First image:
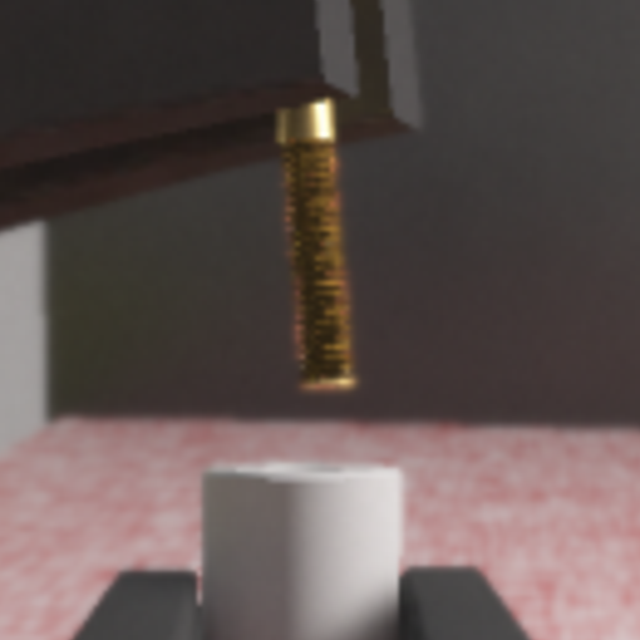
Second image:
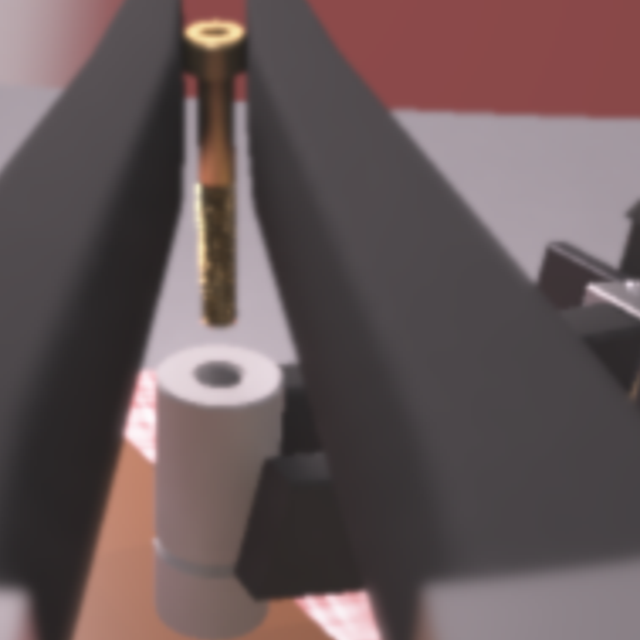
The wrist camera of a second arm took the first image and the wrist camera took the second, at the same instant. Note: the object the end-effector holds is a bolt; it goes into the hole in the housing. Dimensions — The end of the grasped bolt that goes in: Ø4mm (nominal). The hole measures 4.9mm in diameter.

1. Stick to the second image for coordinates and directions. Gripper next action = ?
Tilt the bolt's rear end 2° to the right and 6° further from the camera, pivoting on its tip. Shift the bolt 2 mm nearer to the camera. Then push it straight in.
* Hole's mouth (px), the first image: (301, 468)
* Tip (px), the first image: (327, 386)
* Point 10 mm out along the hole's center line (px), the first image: (301, 324)
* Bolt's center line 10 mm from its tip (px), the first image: (315, 244)
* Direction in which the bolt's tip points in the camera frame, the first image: [0.08, 1.00, 0.01]
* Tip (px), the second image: (219, 319)
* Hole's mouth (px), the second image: (219, 374)
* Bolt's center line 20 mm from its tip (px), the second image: (216, 152)
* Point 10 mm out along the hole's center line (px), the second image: (222, 292)
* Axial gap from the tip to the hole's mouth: 6 mm
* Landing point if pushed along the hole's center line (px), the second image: (218, 365)
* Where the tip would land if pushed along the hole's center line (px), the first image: (327, 468)
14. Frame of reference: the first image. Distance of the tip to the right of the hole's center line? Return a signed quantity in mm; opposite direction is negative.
2
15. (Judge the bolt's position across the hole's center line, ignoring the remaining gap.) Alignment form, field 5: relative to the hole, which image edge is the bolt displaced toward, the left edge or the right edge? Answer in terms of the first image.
Right edge
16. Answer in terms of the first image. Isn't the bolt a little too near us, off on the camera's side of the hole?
Yes
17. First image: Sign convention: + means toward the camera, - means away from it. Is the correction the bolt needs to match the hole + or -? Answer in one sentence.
The correction is -.
